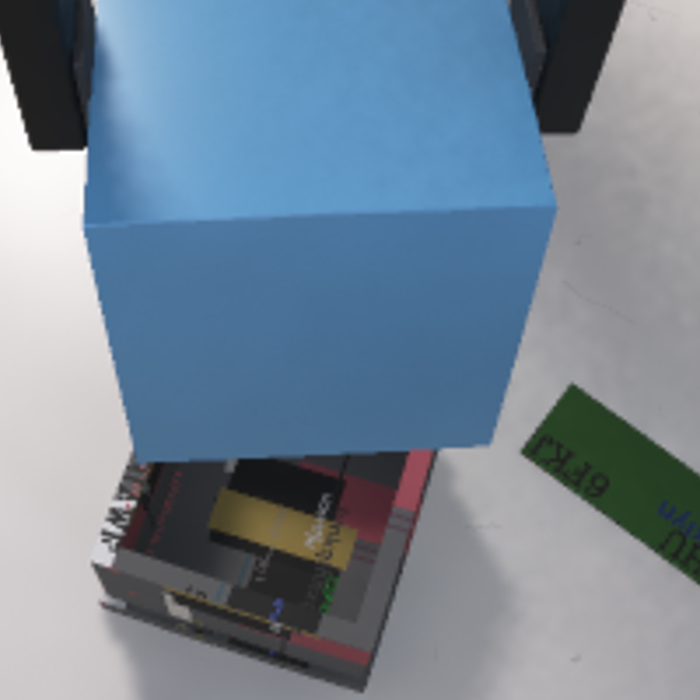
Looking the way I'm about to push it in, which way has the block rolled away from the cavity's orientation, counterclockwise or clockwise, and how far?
Counterclockwise, 21°.

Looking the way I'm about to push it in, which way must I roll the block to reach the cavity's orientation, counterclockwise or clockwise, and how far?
Clockwise, 21°.

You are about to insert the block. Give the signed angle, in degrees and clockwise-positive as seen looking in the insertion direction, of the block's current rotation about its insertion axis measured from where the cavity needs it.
-21°

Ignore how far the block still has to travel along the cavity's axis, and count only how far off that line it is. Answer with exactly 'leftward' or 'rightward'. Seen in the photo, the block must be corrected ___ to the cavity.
leftward

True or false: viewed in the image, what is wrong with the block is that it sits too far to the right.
True

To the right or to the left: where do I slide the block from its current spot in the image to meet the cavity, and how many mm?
To the left, 4.8 mm

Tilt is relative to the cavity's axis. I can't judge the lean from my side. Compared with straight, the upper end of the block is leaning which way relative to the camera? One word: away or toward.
away
